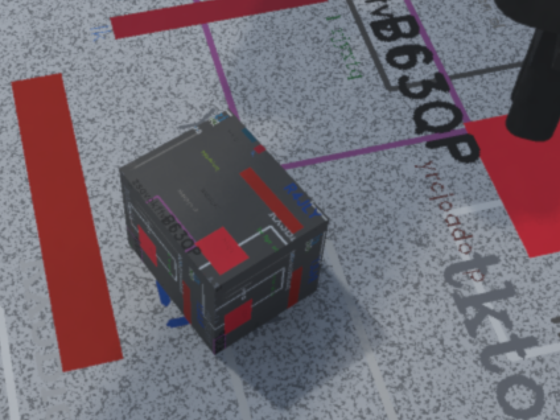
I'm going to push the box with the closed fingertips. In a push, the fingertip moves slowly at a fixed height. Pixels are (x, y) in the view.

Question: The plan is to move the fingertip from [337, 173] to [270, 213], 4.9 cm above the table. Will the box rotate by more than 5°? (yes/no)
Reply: yes
